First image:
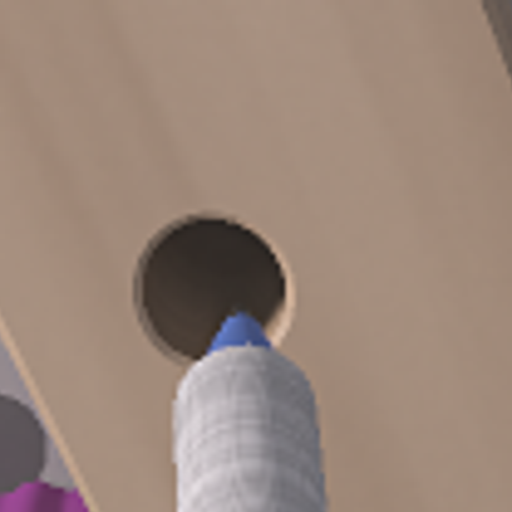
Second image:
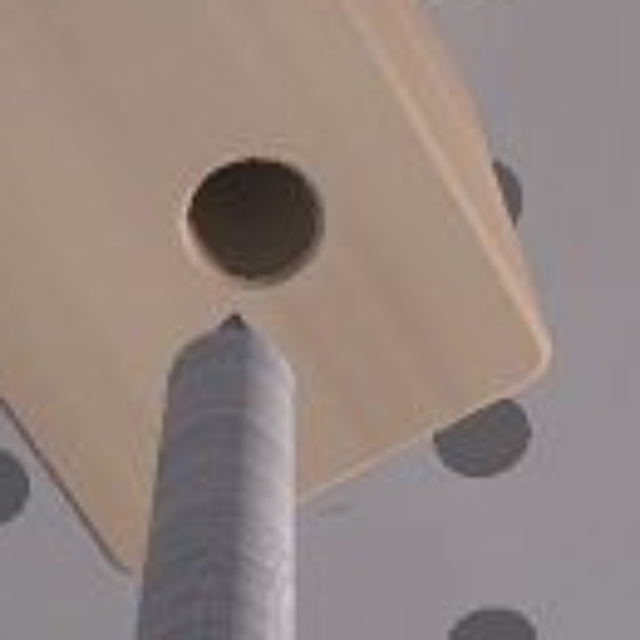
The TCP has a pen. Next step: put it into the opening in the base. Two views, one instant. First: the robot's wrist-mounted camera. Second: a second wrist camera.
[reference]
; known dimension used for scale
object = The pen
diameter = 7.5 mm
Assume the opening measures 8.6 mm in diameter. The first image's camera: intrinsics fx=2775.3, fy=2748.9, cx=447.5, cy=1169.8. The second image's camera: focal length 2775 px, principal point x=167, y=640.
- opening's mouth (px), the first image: x=213, y=294
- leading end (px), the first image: x=239, y=310
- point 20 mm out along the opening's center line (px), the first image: x=198, y=395
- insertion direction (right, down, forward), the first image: [-0.03, -0.54, 0.84]
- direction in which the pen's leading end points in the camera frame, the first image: [-0.08, -0.65, 0.75]
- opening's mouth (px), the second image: x=252, y=223
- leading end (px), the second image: x=234, y=318
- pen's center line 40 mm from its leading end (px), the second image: x=218, y=573
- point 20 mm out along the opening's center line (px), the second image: x=271, y=361
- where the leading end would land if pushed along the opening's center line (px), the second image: x=227, y=251
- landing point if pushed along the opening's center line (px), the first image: x=245, y=263
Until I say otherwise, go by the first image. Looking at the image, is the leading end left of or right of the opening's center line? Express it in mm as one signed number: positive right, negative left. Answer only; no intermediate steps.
1.9
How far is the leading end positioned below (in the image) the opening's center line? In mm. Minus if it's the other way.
-1.8
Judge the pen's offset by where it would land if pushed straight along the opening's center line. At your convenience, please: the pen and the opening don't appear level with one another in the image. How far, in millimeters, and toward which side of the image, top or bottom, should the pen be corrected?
Toward the bottom, 1.8 mm
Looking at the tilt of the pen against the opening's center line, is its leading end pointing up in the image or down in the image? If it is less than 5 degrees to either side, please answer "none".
up
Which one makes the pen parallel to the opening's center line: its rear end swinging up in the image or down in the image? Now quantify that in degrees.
up, 8 degrees
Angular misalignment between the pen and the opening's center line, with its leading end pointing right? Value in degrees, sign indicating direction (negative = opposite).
-3
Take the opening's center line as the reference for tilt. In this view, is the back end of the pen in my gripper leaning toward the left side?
No
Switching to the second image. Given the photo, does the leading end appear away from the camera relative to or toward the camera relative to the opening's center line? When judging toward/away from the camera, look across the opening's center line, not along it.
away
